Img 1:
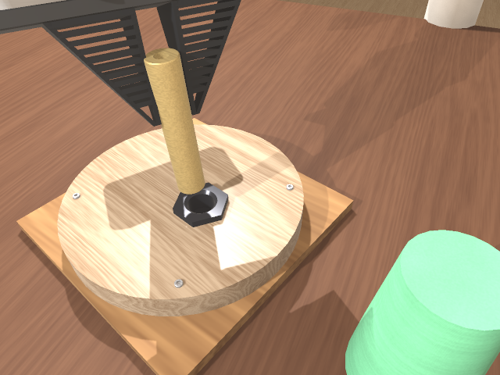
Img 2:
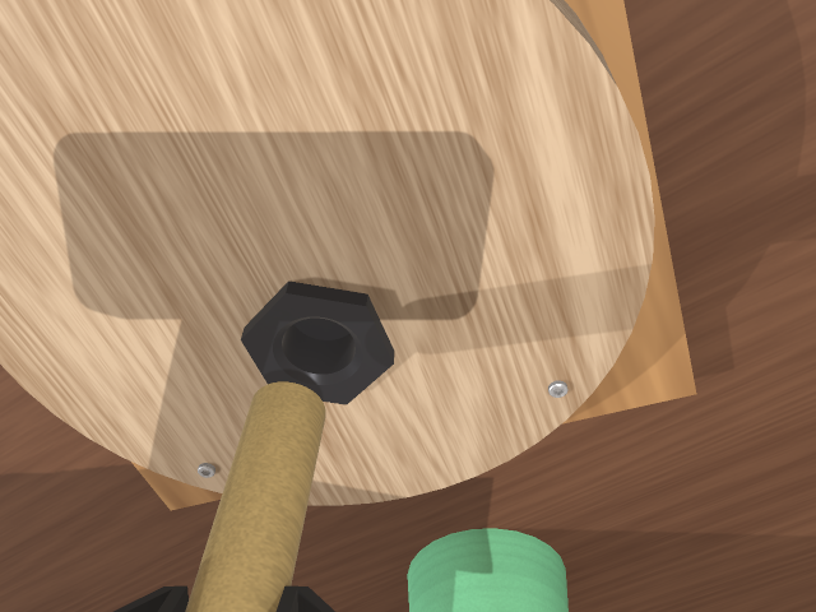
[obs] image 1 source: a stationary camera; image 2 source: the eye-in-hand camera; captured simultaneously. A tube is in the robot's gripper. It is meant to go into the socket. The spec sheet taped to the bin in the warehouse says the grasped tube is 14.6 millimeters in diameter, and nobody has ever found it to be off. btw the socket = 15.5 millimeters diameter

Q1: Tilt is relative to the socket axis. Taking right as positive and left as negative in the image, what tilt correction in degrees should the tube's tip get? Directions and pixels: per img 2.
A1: -2°

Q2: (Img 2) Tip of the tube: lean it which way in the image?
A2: Left

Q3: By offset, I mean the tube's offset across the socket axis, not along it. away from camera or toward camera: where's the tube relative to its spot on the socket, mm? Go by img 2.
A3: away from camera, 2.0 mm

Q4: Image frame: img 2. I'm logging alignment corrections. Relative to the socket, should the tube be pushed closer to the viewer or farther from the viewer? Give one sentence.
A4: It should be pushed closer to the viewer.

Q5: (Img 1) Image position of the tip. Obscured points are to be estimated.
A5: [191, 184]

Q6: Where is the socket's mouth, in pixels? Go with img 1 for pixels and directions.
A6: [200, 201]

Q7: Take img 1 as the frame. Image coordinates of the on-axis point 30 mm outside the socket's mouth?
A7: [194, 160]

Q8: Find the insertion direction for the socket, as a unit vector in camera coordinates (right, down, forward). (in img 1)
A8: [0.02, 0.73, 0.69]

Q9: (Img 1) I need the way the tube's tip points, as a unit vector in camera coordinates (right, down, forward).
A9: [0.06, 0.72, 0.69]

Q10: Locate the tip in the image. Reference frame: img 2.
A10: [288, 409]

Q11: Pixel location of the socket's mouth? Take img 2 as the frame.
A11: [317, 352]

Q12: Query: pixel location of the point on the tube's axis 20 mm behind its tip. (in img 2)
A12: [267, 490]

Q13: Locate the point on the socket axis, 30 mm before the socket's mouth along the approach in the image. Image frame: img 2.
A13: [299, 461]

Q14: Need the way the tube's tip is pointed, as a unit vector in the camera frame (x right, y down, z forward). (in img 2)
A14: [0.06, -0.60, 0.80]

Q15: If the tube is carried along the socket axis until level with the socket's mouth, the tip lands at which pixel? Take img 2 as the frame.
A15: [299, 356]

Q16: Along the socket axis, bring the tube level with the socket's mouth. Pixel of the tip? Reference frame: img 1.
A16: [195, 205]
